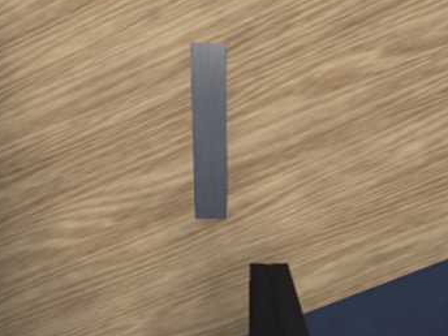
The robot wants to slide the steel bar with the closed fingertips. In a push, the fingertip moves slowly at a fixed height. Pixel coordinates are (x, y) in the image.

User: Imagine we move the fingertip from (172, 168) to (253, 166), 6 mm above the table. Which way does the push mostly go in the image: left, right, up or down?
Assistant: right

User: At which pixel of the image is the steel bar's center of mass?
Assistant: (210, 133)

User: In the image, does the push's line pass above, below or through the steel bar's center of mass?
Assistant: Below it

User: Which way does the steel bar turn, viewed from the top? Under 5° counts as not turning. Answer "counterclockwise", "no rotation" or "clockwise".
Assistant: counterclockwise
